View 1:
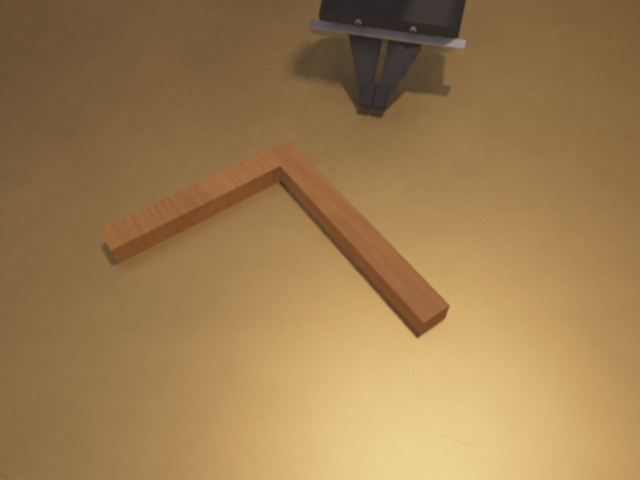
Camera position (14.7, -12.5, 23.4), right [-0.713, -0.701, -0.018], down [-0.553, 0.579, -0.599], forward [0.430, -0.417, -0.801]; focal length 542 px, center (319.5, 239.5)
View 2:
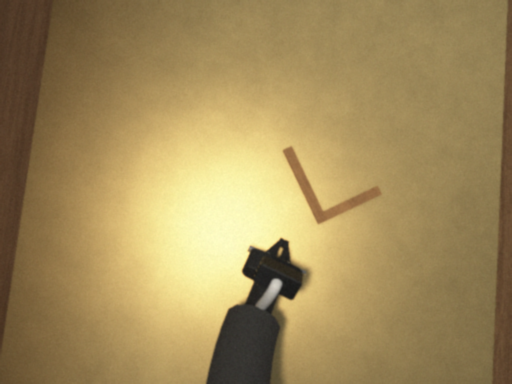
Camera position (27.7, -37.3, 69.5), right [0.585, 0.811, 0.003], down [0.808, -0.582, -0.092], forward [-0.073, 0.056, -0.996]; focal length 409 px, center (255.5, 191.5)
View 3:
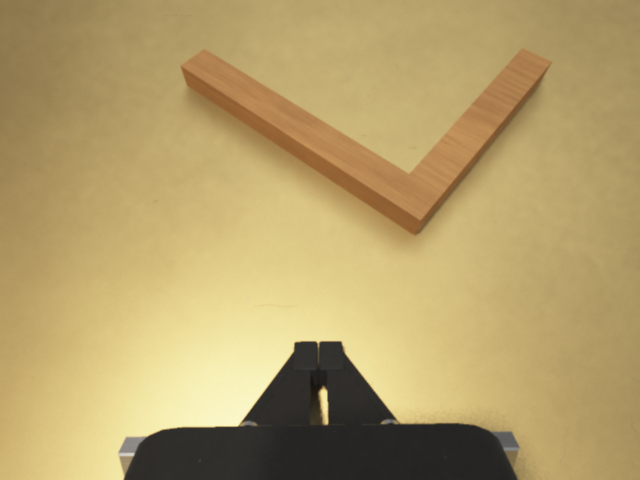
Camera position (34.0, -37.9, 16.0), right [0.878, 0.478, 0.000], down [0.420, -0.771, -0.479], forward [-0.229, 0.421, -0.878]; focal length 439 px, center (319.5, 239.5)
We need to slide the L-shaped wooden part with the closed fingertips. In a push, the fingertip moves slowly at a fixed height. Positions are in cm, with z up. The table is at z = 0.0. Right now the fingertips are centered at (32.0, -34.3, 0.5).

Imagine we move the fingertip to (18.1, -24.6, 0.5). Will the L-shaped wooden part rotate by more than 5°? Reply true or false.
false

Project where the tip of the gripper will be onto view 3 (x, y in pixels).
(171, 56)
